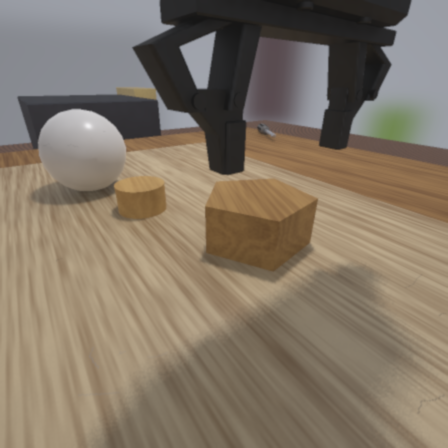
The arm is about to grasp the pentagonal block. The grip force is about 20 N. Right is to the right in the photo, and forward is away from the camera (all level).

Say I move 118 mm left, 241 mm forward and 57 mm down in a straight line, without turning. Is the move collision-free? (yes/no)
no
